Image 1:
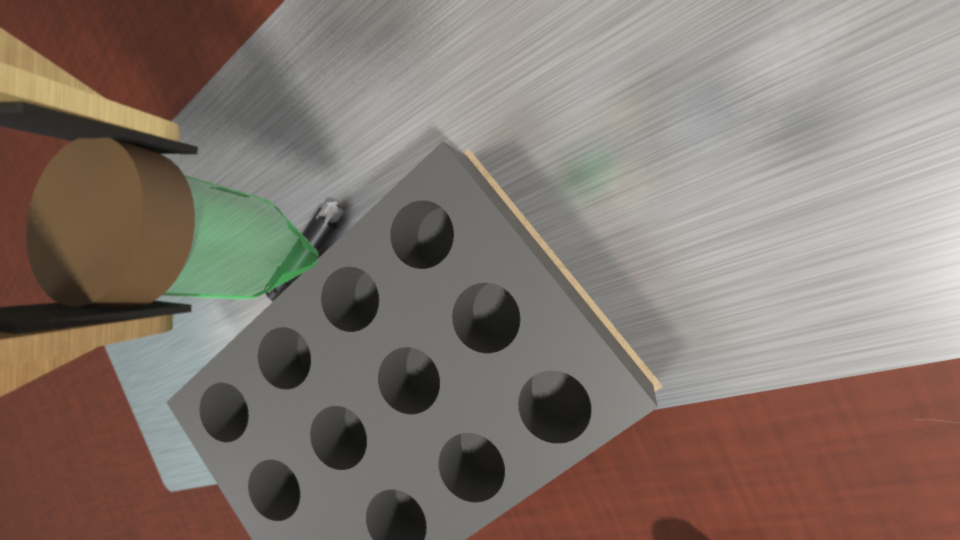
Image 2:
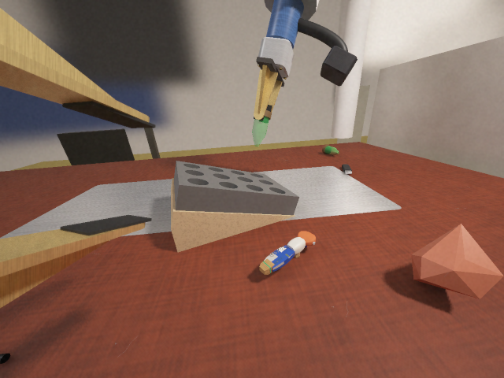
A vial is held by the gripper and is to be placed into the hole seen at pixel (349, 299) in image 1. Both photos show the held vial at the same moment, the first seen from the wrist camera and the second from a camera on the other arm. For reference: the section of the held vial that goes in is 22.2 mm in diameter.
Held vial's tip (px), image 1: (309, 257)
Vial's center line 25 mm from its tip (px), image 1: (229, 244)
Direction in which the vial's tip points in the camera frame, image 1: [0.35, 0.09, 0.93]
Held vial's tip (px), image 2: (256, 146)
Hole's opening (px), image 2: (237, 172)
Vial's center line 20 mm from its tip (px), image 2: (258, 133)
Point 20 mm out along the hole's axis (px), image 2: (240, 160)
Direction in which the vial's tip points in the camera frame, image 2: [-0.20, 0.97, 0.15]
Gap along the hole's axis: 46.4 mm
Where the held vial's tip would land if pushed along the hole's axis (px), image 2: (249, 174)
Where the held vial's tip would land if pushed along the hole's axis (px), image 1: (391, 257)
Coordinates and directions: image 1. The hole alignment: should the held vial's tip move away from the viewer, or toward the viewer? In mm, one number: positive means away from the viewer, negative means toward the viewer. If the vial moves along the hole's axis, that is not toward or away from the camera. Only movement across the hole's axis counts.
17.2
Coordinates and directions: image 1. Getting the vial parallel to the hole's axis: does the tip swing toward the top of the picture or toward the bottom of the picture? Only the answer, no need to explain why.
Up
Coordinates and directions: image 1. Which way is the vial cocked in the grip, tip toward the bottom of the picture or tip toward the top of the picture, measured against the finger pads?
Down
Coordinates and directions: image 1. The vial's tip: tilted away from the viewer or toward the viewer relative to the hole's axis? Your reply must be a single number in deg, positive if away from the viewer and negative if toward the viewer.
-4
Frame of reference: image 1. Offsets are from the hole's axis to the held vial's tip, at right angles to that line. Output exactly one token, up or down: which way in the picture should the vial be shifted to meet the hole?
down
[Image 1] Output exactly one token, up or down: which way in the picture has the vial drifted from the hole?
up
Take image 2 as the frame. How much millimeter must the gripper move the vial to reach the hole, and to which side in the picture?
19.5 mm to the left
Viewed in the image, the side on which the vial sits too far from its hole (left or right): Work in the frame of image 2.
Right
